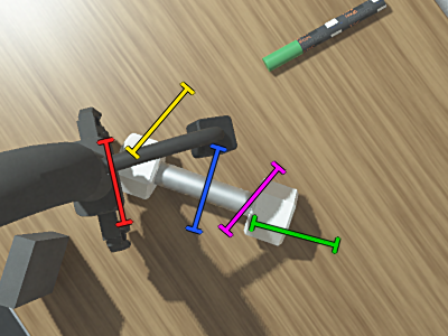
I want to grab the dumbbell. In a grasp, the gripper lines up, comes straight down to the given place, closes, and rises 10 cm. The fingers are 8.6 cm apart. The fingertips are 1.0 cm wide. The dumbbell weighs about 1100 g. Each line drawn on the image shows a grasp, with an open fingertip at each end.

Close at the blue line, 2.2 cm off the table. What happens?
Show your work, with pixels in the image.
Open fingertips: [193, 229] and [218, 147]
Way in: clear.
The fingers overlap it by 1.6 cm from their tips.
Width at the pads: 2.4 cm
Once gripped, the pads press on it head-on.
Weight: about 1100 g
Center of mass: [205, 189], 0.1 cm horizontally from the middle of where it's gripped
The pads can hold that.
Answer: It's held firmly, and lifts cleanly.
